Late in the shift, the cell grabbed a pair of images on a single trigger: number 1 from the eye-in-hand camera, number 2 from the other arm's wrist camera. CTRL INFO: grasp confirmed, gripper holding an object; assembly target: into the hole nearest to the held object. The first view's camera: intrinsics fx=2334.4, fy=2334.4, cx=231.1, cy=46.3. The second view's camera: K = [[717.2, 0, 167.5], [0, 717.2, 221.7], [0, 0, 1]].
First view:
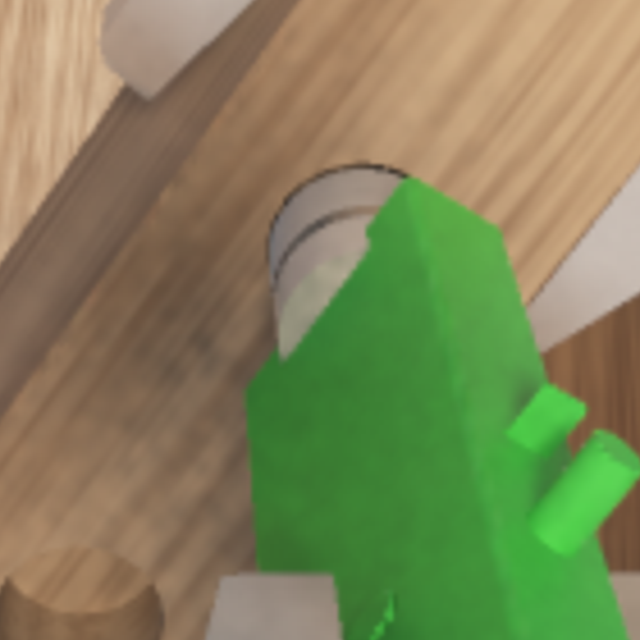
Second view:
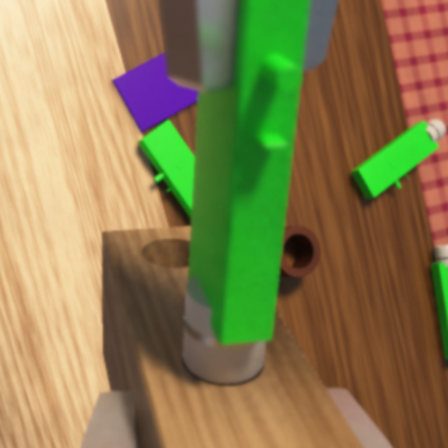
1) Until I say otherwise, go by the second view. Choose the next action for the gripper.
It's lined up and straight, so push it straight in.
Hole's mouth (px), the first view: (358, 246)
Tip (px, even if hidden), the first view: (359, 247)
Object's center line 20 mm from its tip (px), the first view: (384, 383)
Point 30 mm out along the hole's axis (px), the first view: (398, 462)
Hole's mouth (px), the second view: (222, 360)
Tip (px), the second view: (222, 359)
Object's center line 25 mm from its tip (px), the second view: (233, 223)
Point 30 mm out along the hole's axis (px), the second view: (236, 193)
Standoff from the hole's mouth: 0.01 cm
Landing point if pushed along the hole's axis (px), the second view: (222, 360)
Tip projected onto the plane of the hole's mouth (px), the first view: (358, 246)
